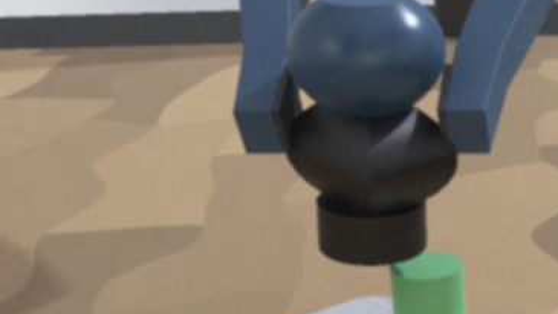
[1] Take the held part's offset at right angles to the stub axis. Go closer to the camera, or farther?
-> Farther.

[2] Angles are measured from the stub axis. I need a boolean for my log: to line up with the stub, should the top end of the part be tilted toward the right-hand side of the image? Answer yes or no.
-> no

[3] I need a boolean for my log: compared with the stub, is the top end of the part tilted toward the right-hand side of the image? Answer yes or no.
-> yes

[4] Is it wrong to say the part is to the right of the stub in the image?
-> Yes

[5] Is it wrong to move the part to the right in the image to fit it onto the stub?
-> No
